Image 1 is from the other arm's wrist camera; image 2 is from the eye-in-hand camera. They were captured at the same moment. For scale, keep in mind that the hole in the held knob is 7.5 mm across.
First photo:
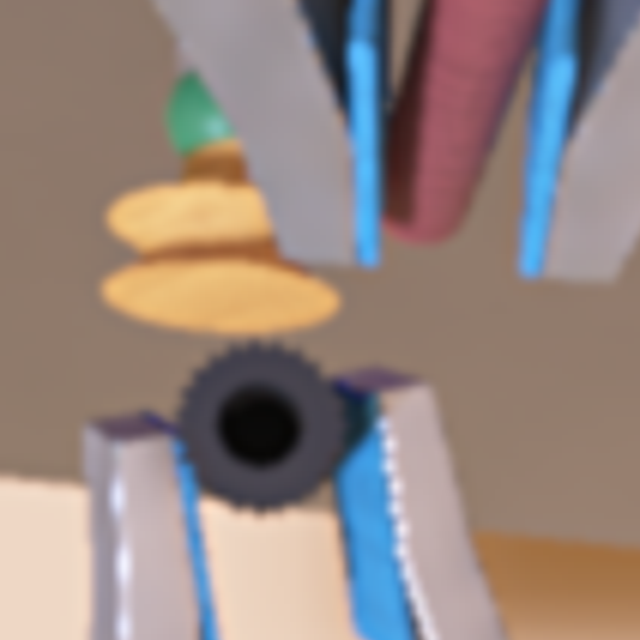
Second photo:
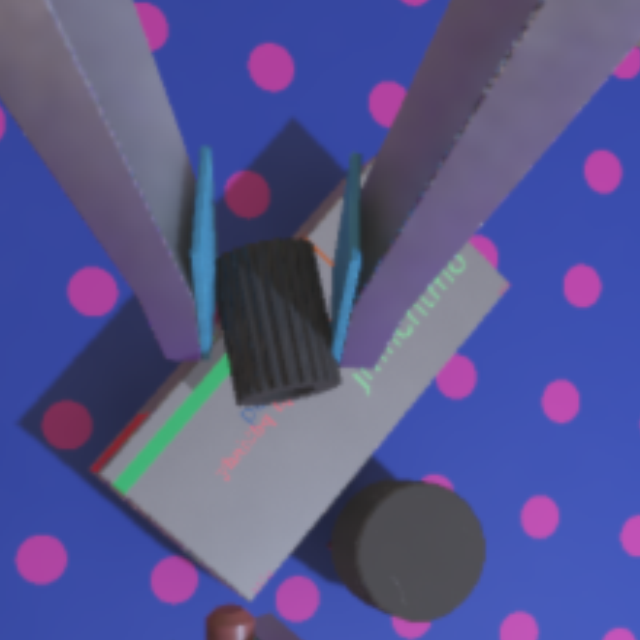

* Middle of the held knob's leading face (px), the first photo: [260, 425]
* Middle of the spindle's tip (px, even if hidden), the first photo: [416, 208]
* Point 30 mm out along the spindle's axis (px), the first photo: [363, 370]
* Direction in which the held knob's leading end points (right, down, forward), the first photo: [0.08, -0.07, -0.99]
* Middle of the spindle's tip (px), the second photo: [228, 608]
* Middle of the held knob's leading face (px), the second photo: [289, 393]
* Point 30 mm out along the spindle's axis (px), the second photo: [219, 403]
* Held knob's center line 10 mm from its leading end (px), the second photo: [274, 323]
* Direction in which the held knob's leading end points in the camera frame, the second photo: [0.19, 0.98, -0.08]
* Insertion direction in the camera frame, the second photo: [0.04, 0.98, 0.18]
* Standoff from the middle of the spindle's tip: 31.2 mm
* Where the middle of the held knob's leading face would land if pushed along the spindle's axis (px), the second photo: [295, 612]
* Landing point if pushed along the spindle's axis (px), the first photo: [293, 265]

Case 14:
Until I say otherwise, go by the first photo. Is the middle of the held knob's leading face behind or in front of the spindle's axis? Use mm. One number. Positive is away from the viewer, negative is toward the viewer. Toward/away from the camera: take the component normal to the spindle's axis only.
-6.8

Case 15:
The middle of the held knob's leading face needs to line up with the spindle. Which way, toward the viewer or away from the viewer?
Away

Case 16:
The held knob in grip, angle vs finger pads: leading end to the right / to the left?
Left

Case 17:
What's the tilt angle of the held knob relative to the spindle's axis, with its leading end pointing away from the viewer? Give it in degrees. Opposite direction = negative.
-17

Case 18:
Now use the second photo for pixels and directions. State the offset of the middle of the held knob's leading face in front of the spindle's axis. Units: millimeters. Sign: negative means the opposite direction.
2.6

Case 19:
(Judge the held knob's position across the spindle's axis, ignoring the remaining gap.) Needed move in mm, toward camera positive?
-2.6 mm
